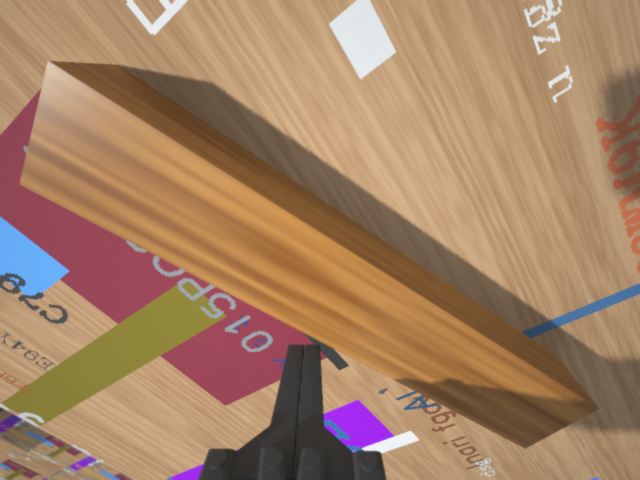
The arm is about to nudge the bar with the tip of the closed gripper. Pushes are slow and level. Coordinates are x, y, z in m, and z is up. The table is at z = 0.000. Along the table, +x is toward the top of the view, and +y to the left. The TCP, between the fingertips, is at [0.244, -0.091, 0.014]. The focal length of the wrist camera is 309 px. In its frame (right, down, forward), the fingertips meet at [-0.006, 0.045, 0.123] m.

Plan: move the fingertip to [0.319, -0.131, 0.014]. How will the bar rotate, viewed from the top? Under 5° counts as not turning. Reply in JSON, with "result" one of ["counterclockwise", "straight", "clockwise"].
{"result": "clockwise"}
